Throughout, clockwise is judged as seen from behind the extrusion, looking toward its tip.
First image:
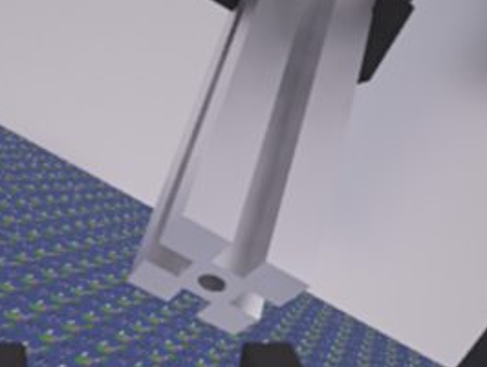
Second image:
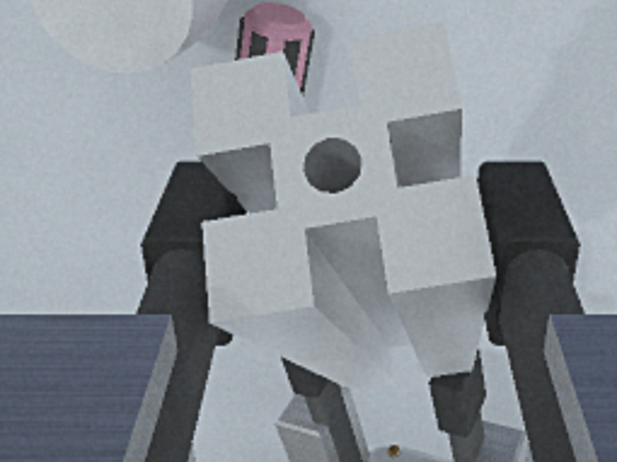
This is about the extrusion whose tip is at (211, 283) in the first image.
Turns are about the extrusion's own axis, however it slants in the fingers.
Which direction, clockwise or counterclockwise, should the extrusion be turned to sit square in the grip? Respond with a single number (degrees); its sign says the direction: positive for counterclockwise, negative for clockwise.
-8.1

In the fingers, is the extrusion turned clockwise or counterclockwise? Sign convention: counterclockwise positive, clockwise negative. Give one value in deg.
8.1
